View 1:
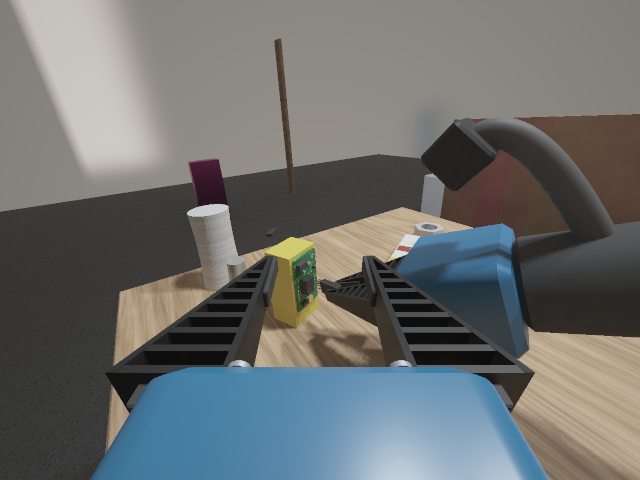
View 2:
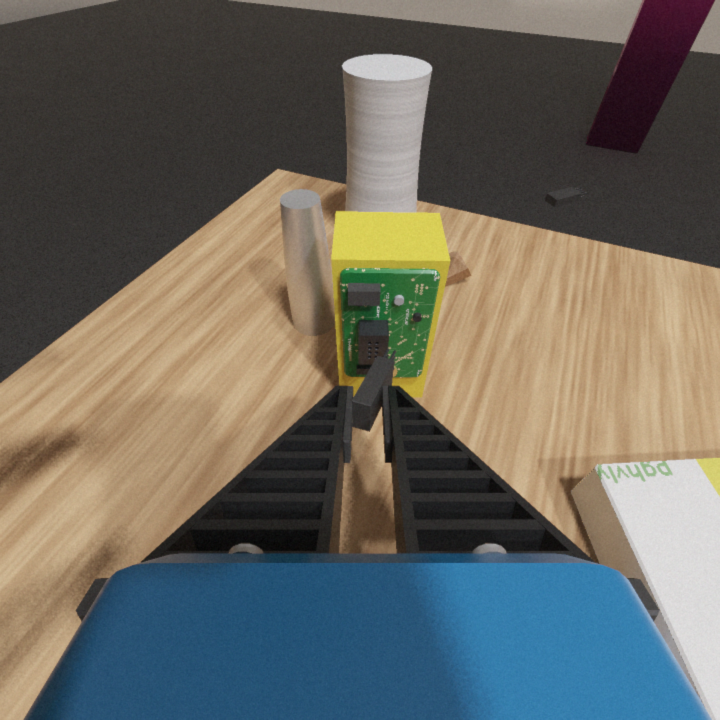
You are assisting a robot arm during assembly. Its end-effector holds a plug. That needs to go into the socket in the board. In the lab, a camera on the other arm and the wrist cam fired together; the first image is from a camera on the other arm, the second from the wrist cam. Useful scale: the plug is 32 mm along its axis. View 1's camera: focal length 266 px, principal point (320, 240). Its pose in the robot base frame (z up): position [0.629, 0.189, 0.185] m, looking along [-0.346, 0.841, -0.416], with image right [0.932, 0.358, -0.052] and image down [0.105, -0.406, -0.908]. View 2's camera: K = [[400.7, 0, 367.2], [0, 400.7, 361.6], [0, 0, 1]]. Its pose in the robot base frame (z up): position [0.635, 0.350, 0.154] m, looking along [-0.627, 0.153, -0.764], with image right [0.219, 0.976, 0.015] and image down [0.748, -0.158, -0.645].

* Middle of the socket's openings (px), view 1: (310, 286)
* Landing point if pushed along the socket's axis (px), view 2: (390, 349)
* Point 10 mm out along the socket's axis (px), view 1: (319, 289)
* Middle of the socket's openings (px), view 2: (373, 350)
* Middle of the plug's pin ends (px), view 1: (318, 283)

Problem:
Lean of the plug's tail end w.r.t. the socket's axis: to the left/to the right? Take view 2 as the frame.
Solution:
Left
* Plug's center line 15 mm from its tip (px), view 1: (328, 287)
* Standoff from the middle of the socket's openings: 4.6 mm

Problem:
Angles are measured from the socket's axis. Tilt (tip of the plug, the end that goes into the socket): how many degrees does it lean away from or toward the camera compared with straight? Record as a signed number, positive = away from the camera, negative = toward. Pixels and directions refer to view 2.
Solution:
15°

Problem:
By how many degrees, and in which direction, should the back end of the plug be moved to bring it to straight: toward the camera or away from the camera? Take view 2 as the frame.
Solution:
15°, away from the camera
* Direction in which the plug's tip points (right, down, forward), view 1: [-0.57, -0.10, 0.82]
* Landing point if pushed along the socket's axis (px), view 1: (314, 282)

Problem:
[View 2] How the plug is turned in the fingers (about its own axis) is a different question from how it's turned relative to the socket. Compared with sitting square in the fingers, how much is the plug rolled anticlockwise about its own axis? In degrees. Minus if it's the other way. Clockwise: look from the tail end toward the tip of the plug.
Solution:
-2
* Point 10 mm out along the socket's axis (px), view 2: (373, 371)
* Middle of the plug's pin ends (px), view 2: (390, 359)
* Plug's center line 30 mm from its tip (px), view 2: (362, 413)
